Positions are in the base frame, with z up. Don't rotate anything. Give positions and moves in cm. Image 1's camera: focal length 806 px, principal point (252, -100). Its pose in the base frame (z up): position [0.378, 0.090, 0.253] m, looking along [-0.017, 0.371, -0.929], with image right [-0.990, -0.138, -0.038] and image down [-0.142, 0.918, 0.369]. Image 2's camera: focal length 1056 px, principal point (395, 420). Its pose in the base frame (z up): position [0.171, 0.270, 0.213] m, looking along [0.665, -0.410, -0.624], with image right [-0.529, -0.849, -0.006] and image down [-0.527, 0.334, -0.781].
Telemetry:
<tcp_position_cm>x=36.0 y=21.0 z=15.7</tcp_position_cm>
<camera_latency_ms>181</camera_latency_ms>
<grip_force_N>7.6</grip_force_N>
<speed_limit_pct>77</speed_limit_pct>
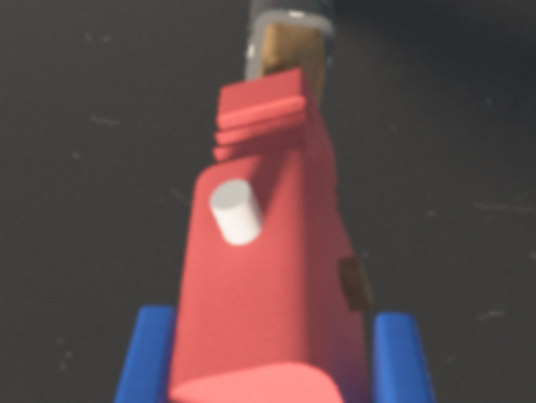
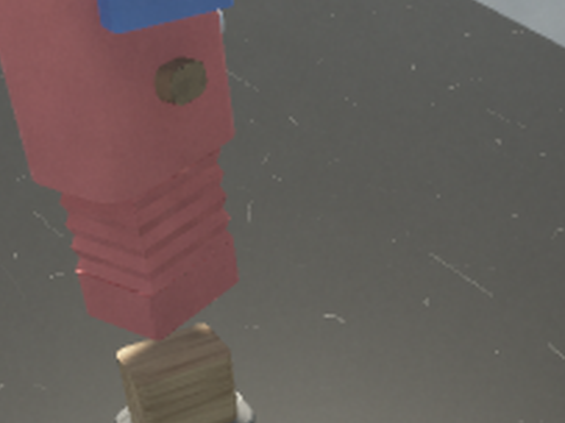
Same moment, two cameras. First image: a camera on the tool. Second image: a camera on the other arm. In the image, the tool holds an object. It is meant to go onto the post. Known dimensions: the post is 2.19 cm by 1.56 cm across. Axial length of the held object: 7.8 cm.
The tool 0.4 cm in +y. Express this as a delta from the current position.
x=0.0 y=0.4 z=0.0
